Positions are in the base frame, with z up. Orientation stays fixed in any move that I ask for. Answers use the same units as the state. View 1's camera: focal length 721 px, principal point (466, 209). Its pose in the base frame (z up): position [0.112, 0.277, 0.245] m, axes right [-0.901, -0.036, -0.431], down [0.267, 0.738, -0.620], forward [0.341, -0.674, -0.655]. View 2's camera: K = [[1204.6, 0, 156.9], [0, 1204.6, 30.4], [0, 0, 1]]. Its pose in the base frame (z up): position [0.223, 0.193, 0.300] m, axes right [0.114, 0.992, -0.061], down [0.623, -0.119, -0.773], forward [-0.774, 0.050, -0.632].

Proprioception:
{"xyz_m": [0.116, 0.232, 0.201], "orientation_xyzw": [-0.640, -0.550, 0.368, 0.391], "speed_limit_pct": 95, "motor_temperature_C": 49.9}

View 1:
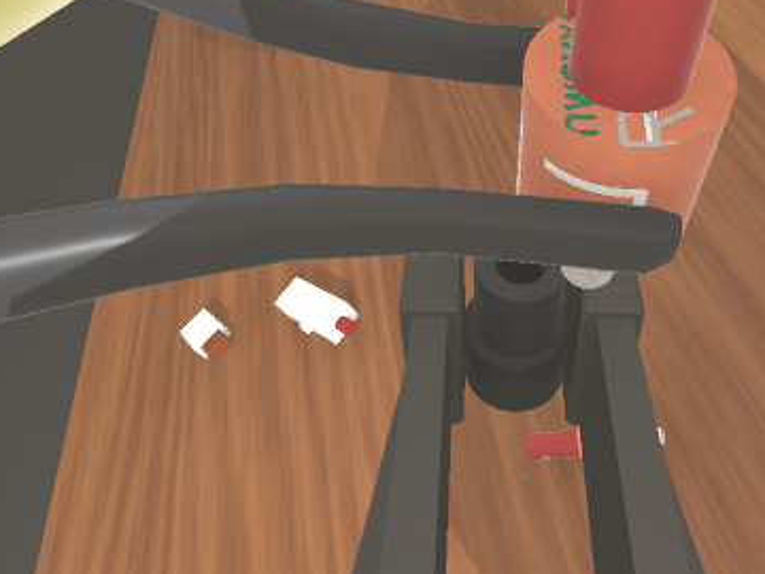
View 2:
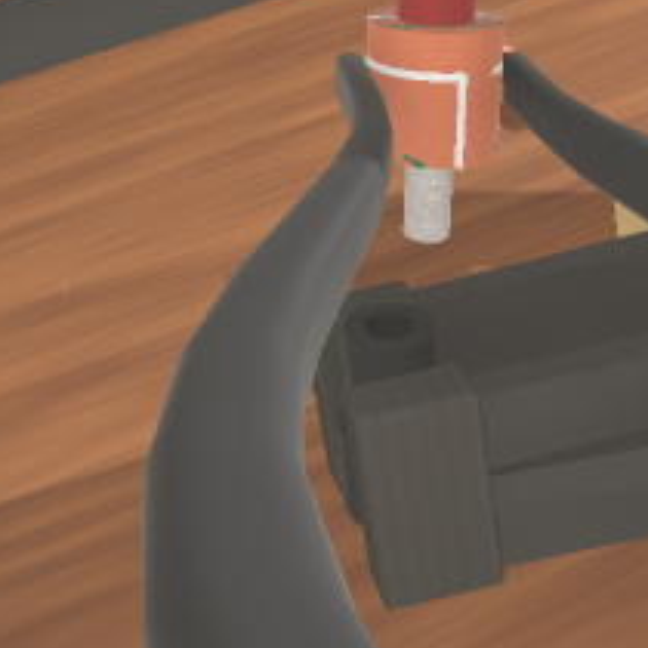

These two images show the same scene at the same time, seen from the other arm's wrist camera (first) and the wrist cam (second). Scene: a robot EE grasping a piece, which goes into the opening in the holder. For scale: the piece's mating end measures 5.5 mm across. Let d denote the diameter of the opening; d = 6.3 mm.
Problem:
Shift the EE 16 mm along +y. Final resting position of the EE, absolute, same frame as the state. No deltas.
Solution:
[0.116, 0.248, 0.201]
